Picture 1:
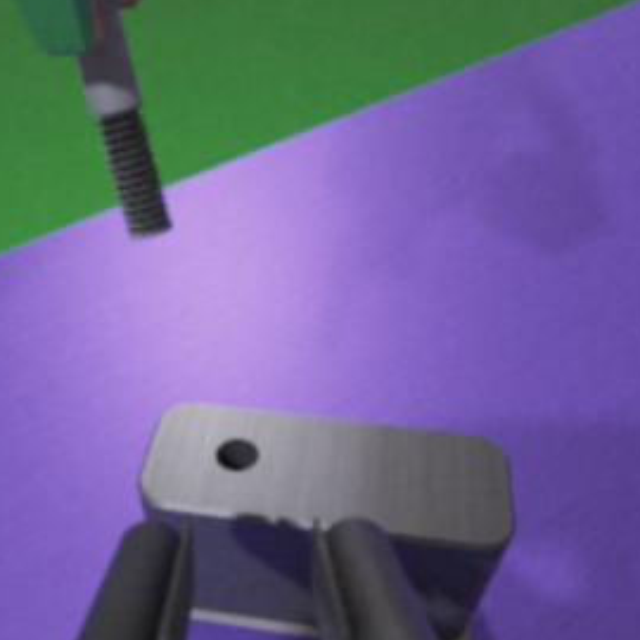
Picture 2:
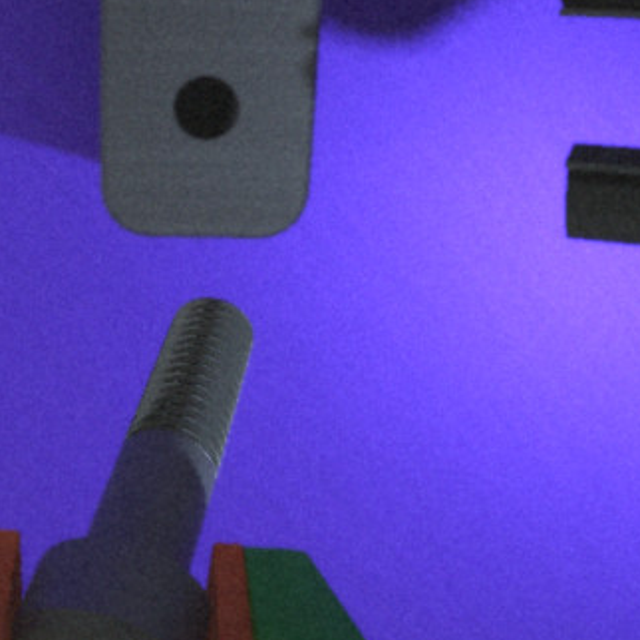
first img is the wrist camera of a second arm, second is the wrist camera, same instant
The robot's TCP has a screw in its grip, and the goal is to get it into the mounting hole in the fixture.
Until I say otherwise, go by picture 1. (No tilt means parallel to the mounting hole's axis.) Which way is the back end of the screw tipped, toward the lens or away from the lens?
Away from the lens
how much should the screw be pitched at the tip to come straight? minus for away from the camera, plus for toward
-18°
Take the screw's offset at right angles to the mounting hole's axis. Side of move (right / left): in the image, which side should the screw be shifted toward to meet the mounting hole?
Right
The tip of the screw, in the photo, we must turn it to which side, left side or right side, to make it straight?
left
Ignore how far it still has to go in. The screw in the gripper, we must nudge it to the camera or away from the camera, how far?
To the camera, 5.7 mm.
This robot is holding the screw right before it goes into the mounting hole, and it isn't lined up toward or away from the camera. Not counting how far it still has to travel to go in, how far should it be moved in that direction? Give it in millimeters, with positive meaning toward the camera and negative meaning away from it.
+5.7 mm
